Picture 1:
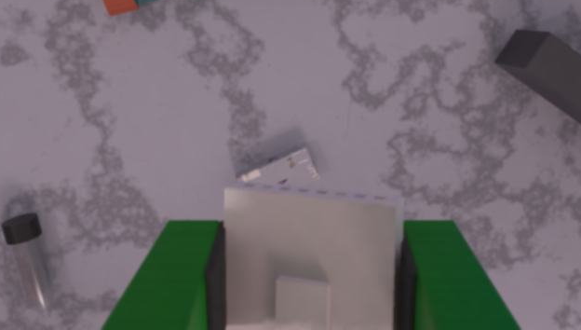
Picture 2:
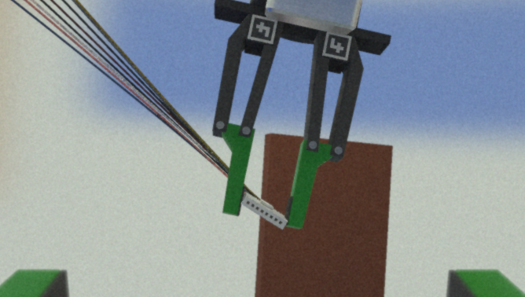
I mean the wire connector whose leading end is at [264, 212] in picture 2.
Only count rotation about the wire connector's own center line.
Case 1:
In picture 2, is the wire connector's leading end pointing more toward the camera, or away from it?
Toward

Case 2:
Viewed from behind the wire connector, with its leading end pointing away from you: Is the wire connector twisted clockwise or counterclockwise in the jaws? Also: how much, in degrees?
19.9 degrees counterclockwise

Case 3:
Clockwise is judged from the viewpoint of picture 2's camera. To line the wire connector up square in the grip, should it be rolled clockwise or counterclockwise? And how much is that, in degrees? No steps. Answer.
19.9 degrees counterclockwise
